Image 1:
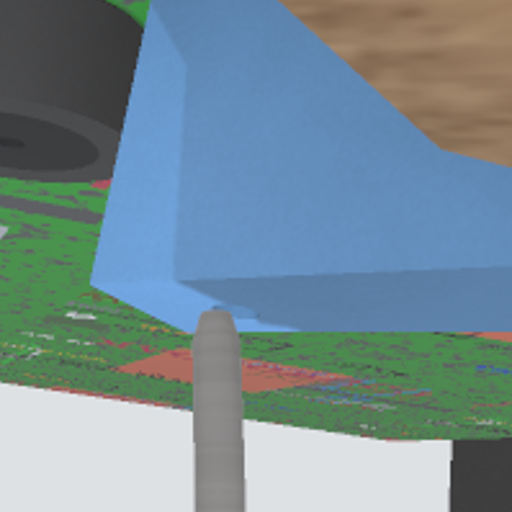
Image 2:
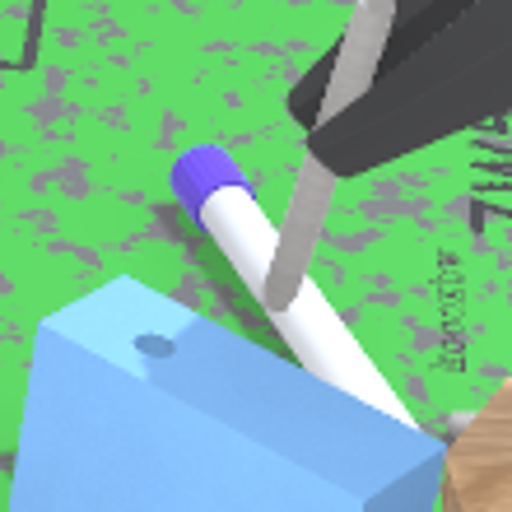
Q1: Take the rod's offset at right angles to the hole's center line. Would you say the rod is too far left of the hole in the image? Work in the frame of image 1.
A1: Yes
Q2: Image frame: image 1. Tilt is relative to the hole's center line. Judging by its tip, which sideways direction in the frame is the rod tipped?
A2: Left
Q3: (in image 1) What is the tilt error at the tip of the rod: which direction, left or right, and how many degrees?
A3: Left, 11°
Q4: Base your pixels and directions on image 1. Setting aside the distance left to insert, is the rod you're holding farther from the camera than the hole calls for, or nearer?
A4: Nearer
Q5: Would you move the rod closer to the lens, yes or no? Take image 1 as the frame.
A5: No
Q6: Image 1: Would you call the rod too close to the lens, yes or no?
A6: Yes
